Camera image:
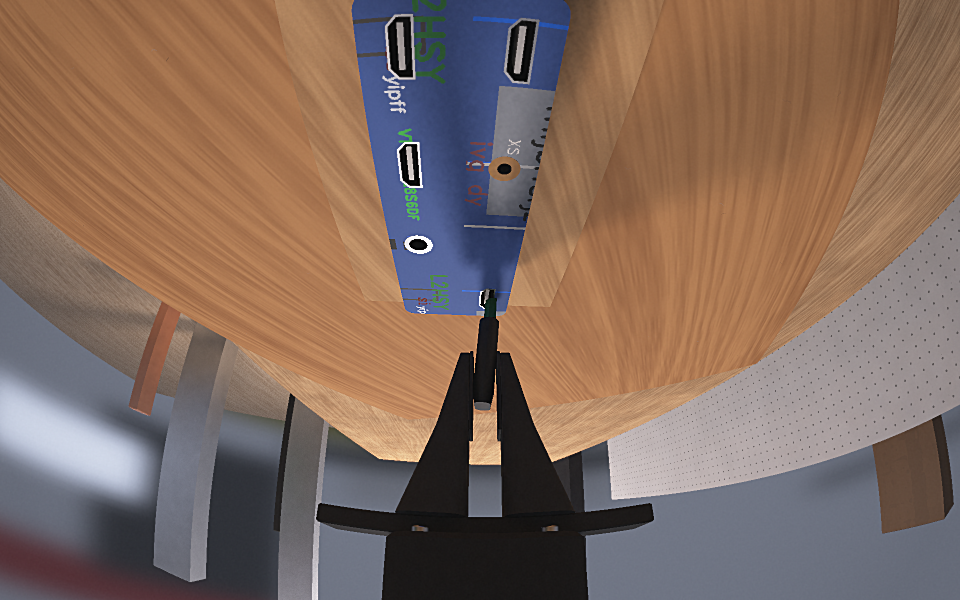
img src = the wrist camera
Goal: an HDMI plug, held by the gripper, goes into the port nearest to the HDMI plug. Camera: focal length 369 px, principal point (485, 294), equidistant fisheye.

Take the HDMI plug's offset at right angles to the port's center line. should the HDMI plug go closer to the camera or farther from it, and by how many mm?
closer to the camera, 5.4 mm

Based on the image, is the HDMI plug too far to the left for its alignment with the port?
No

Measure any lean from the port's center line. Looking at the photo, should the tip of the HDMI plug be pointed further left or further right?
It should be pointed further left.

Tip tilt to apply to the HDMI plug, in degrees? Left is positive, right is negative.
+5°
